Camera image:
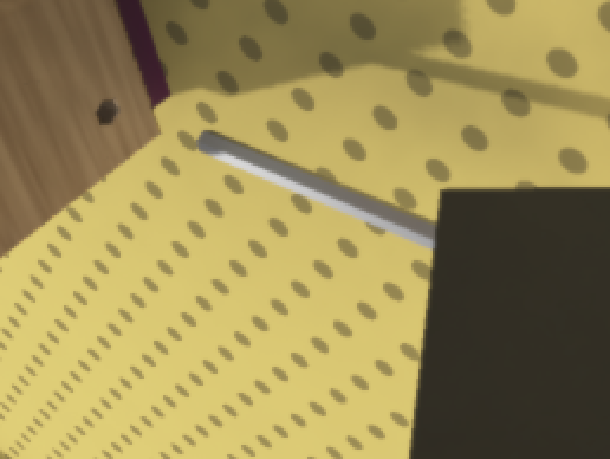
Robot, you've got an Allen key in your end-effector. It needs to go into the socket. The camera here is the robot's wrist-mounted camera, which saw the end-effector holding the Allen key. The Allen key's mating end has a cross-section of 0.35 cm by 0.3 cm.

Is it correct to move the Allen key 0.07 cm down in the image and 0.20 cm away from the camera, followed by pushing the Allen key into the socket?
Not yet. Tilt the Allen key's rear end 3° up in the image and 4° away from the camera, pivoting on its leading end. Twist it 3° counterclockwise, as seen from its rear end. Then make that move, and guide it straight in.
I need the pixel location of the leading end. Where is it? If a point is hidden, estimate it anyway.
[204, 140]
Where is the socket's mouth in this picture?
[108, 112]
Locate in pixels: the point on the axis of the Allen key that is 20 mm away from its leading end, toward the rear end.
[311, 184]
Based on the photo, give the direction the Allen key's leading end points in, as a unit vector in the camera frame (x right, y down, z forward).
[-0.85, -0.30, 0.43]
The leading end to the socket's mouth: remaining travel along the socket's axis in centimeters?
2.03 cm
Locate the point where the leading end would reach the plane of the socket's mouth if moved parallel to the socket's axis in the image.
[99, 104]
